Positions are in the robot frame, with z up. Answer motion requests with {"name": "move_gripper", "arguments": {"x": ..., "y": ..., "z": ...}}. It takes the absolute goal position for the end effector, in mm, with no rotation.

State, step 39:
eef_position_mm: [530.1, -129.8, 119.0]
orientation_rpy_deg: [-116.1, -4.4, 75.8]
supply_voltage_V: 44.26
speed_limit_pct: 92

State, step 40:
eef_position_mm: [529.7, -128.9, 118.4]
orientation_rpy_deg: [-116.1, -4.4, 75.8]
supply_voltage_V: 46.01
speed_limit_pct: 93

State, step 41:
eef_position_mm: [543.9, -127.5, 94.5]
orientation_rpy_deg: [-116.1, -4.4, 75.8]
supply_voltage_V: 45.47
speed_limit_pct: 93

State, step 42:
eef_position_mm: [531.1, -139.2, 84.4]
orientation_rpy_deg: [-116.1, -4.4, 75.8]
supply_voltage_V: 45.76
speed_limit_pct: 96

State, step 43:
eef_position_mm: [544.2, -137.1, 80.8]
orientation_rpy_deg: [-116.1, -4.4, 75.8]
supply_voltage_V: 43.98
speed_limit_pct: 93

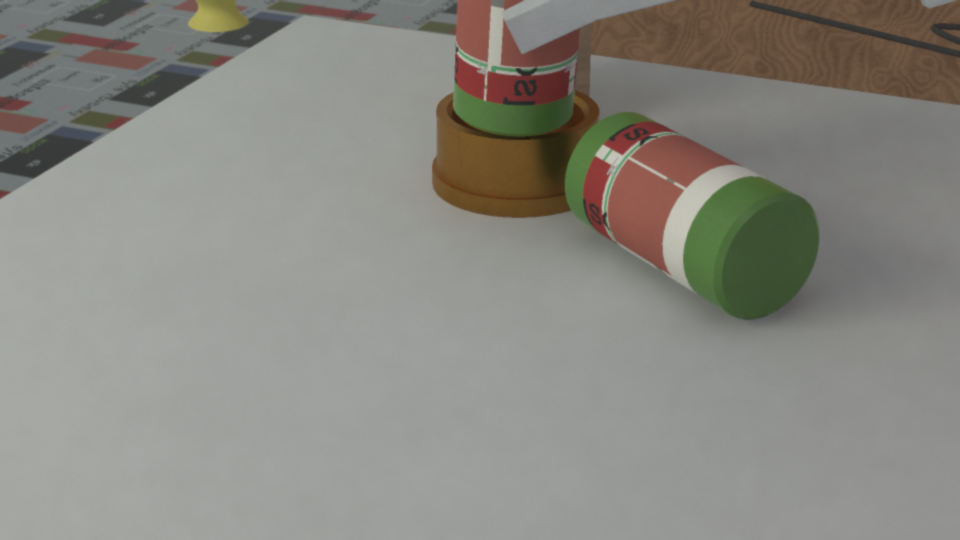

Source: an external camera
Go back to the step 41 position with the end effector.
{"name": "move_gripper", "arguments": {"x": 543.9, "y": -127.5, "z": 94.5}}
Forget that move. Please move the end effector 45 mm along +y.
{"name": "move_gripper", "arguments": {"x": 544.2, "y": -92.1, "z": 80.8}}
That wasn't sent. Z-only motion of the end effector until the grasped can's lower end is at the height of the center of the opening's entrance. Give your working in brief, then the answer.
Now at [544.2, -137.1, 80.8]
Move by [0.0, 0.0, -4.8]
x: 544.2 + 0.0 = 544.2
y: -137.1 + 0.0 = -137.1
z: 80.8 - 4.8 = 76.0
Final answer: {"name": "move_gripper", "arguments": {"x": 544.2, "y": -137.1, "z": 76.0}}
